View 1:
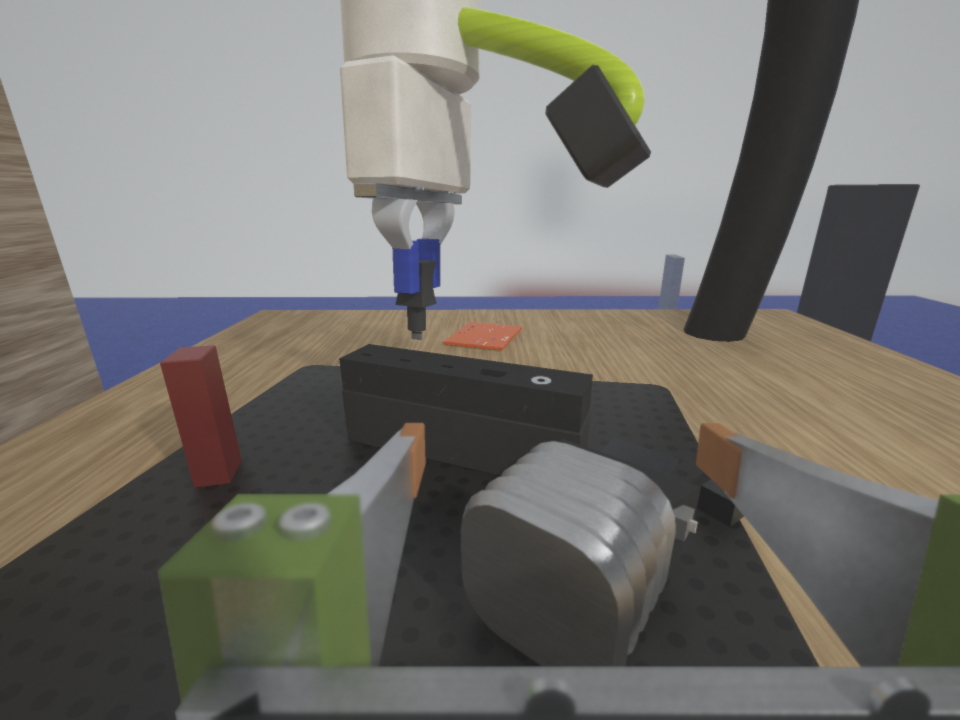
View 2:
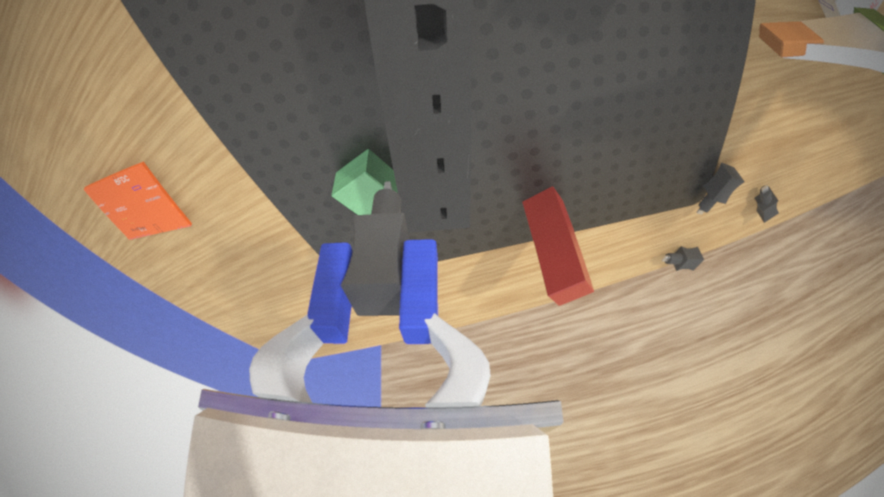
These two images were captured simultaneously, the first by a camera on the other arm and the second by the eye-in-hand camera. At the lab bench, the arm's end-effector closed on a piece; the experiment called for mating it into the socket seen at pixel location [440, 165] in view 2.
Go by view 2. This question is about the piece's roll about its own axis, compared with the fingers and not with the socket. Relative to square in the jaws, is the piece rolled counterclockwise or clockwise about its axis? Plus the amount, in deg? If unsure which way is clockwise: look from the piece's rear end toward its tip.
0 degrees
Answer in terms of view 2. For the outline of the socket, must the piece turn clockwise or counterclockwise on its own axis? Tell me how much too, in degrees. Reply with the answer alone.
0 degrees
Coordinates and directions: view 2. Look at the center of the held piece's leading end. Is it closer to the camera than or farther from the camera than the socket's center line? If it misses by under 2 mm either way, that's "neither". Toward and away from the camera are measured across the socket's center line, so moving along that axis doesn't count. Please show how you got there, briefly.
View 2: tip at (388, 188), socket at (440, 165)
View 1: tip at (417, 339), socket at (405, 360)
Let g be the gap along the axis, d the offset away from view 2's camera, and s the offset to the right in view 2
s ≈ -18.8 mm
In view 2 it looks 5.9 mm out along the axis: 0.65 g + 0.76 d + 0.08 s = 5.9
In view 1 it looks 12.0 mm out along the axis: 0.94 g + 0.21 d - 0.27 s = 12.0
Solving: g = 6.4 mm, d = 4.3 mm
Final answer: farther
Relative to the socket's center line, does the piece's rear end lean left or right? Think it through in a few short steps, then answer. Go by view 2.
Tip at (388, 188)
30 mm back along its center line: (380, 256)
If it were straight, that would be at (386, 256)
The difference has a component of 5.7 px left
At about 3.26 px/mm, that's 5.7 / 3.26 = 1.7 mm
Its rear end leans asin(1.7 / 30) = 3° that way, so its tip points right
Final answer: left
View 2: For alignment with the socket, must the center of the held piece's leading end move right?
yes
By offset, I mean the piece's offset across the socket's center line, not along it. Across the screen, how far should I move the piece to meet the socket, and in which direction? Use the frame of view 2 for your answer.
18.8 mm to the right
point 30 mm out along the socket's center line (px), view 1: (401, 307)
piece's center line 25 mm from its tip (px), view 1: (416, 297)
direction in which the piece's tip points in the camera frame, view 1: [-0.02, 0.95, 0.31]
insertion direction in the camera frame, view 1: [0.01, 0.93, 0.36]
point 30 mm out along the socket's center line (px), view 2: (447, 229)
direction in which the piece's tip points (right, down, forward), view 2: [-0.01, -0.80, 0.60]
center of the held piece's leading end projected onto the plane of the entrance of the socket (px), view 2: (389, 176)
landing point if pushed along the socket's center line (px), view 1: (417, 349)
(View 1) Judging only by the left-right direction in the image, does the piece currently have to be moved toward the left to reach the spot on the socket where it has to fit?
Yes
